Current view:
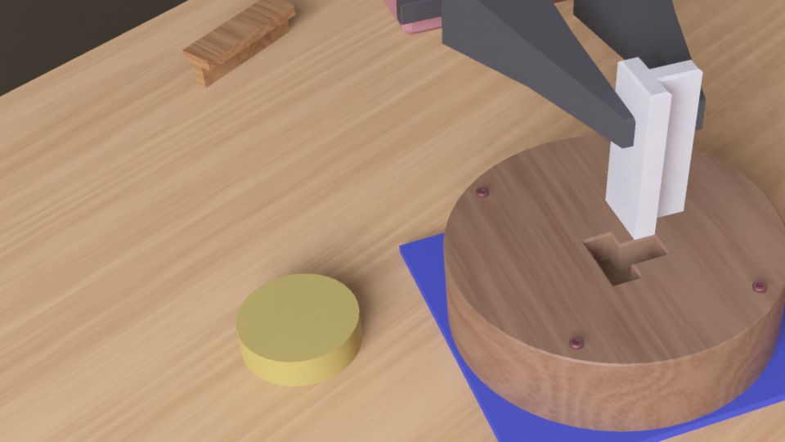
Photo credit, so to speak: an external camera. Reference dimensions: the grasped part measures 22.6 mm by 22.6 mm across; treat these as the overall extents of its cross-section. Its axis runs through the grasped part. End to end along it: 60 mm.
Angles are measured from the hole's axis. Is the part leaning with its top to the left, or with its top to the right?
Top to the right
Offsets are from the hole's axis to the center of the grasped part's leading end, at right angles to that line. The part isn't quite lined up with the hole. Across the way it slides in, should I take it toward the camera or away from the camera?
away
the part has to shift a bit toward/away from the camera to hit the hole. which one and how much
away, 21.2 mm
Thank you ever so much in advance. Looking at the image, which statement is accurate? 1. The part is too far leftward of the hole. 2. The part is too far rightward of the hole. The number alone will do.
2
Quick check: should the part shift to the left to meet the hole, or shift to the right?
It should shift to the left.
